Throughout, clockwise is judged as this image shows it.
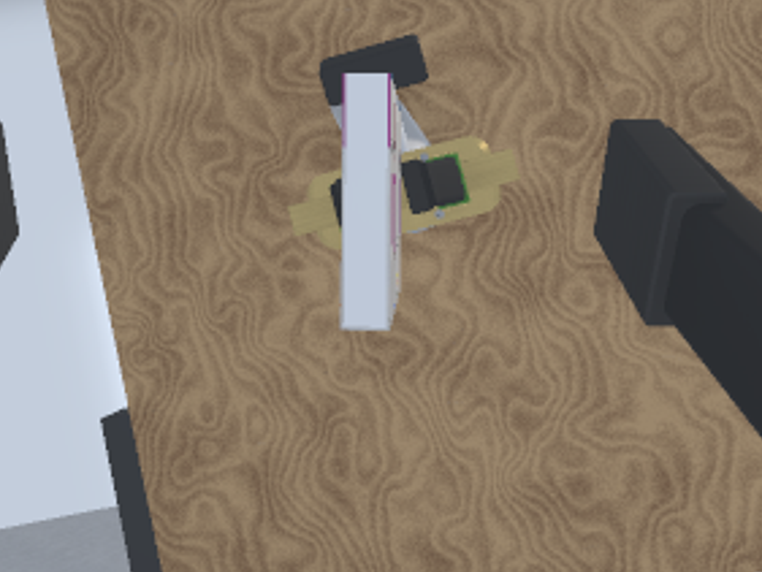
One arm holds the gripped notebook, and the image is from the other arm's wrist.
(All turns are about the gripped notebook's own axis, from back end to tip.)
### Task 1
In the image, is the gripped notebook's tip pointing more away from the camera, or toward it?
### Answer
Toward
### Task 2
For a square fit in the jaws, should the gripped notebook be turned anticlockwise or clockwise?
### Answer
Anticlockwise
